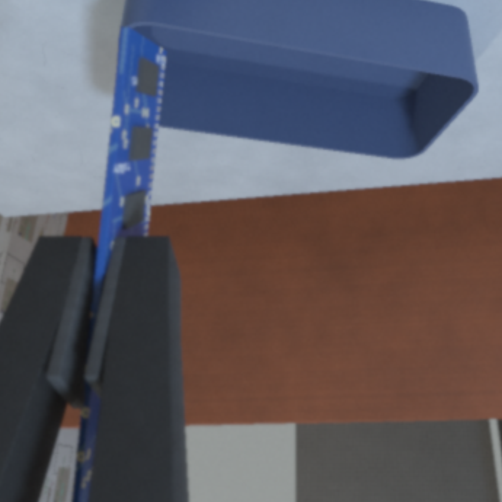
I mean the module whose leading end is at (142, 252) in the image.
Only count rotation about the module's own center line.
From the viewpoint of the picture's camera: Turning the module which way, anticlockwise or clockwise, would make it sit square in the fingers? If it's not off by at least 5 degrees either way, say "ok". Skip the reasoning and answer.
Anticlockwise

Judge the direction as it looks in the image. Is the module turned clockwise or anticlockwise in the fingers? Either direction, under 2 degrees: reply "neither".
Clockwise
